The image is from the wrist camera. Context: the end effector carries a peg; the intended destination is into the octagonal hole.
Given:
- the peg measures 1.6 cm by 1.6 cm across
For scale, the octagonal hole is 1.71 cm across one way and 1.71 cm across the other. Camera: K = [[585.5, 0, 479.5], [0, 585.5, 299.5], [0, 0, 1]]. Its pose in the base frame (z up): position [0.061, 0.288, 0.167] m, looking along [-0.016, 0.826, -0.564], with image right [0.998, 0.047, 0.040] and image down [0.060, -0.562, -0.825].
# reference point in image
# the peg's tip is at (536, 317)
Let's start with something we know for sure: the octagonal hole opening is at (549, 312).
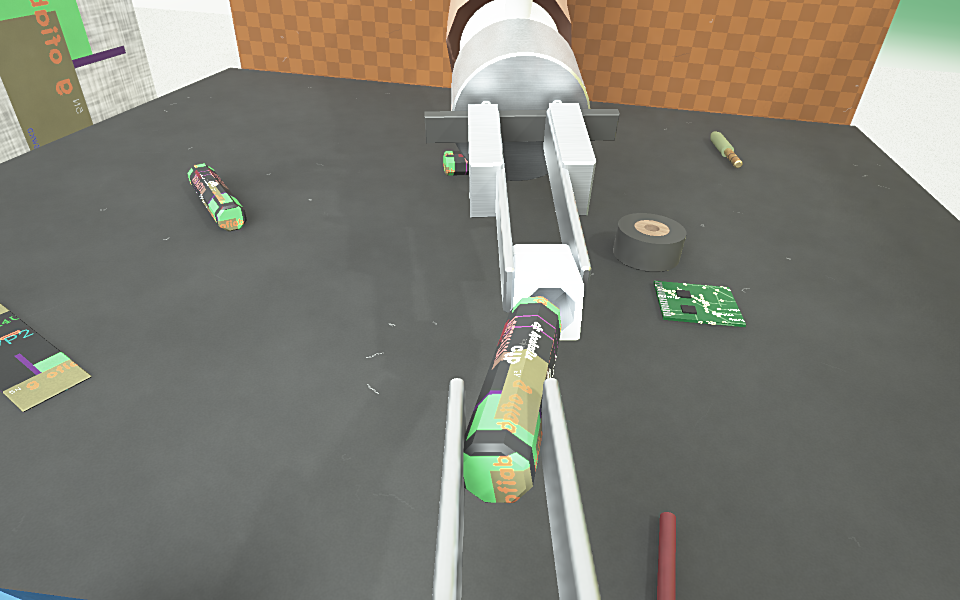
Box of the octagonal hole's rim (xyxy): [522, 288, 575, 335]
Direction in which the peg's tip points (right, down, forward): [0.21, -0.43, 0.88]
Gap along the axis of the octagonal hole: 5 mm
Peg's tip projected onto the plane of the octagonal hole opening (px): (534, 310)
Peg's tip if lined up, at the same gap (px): (550, 320)
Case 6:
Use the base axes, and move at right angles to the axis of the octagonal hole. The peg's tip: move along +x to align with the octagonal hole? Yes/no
Yes
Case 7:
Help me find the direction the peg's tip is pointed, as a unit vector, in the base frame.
[0.17, 0.98, -0.14]
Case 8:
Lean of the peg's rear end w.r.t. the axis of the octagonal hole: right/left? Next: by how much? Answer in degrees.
Left, 12 deg
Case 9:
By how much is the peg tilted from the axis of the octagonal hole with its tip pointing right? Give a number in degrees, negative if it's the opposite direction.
+12
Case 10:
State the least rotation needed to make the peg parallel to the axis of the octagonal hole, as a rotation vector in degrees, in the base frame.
[0, 2, 12]
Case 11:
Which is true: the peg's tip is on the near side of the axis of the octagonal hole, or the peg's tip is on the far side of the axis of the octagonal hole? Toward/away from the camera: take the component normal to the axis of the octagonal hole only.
Near side
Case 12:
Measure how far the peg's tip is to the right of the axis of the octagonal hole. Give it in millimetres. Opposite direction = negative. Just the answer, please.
-4
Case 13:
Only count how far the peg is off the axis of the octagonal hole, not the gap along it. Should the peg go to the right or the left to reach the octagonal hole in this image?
The right
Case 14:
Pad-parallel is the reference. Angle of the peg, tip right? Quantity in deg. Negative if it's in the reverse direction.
+12
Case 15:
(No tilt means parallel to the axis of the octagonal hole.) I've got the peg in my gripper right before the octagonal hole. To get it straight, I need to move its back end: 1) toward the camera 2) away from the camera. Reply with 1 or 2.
2
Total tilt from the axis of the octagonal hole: 12 deg
